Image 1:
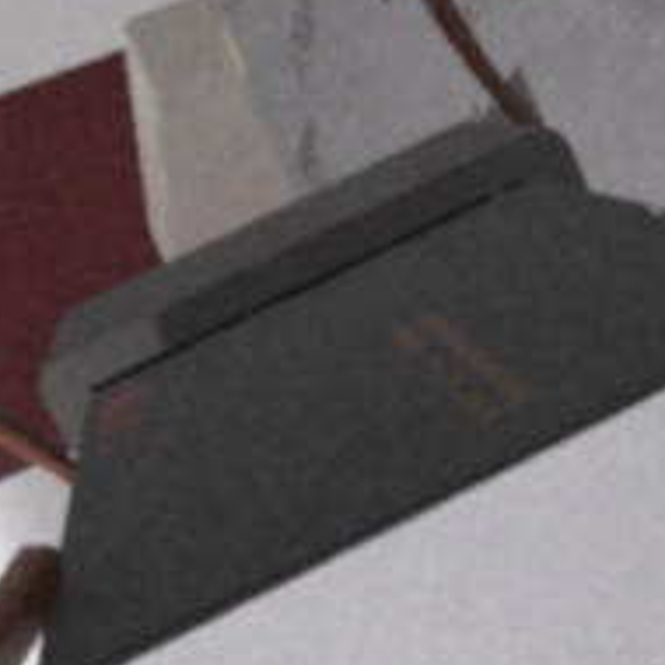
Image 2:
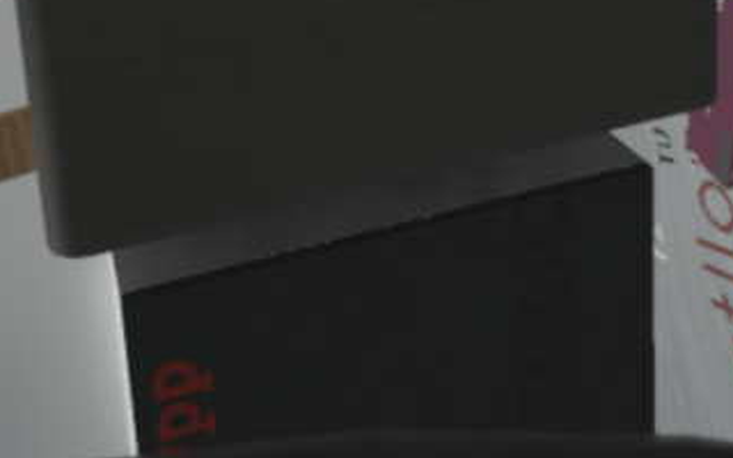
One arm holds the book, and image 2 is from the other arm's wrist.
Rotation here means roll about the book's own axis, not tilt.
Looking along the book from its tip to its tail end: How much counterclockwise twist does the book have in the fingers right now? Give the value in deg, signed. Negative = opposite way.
-21.8
